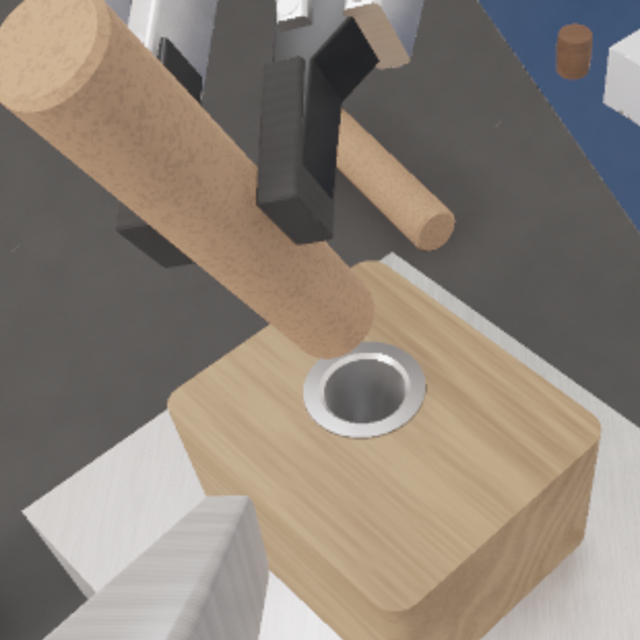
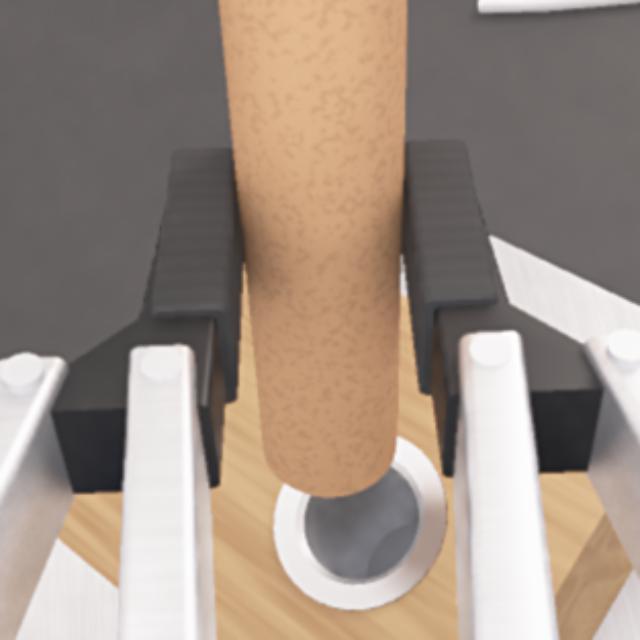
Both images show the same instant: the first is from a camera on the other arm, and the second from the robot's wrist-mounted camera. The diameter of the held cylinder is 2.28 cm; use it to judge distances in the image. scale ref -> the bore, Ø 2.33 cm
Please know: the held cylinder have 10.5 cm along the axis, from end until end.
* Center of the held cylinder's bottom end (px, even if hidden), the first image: (335, 318)
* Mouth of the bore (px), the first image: (364, 387)
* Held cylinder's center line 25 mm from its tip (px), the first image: (288, 274)
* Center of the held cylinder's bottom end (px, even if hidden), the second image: (330, 446)
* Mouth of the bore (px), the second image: (358, 516)
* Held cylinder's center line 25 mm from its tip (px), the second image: (326, 343)
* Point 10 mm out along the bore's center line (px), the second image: (344, 501)
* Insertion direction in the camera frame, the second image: [0.28, 0.49, 0.83]
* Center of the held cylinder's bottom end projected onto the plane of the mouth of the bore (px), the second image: (376, 498)
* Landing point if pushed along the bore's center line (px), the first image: (349, 395)
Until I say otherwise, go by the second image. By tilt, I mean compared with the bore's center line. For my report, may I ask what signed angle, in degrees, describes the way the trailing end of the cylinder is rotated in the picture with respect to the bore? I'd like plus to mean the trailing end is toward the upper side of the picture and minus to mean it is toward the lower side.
+19°
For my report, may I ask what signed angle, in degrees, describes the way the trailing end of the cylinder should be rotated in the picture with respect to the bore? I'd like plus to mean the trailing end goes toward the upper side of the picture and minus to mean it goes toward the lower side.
-19°
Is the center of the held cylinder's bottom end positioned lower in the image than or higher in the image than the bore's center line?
Higher
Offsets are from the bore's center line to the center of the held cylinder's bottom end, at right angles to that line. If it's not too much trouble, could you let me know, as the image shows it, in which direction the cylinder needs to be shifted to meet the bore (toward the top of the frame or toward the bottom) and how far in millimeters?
Toward the bottom of the frame, 3.2 mm
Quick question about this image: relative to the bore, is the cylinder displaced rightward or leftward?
It's displaced rightward.
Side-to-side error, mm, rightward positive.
3.7 mm
